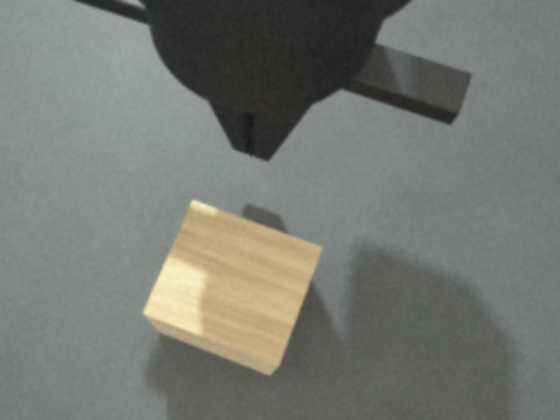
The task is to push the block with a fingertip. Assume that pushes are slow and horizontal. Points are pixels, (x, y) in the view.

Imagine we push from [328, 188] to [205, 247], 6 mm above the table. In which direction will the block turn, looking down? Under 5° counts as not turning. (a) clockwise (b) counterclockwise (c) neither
b

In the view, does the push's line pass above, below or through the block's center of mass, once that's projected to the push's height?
Above it

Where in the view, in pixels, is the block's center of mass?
[233, 293]
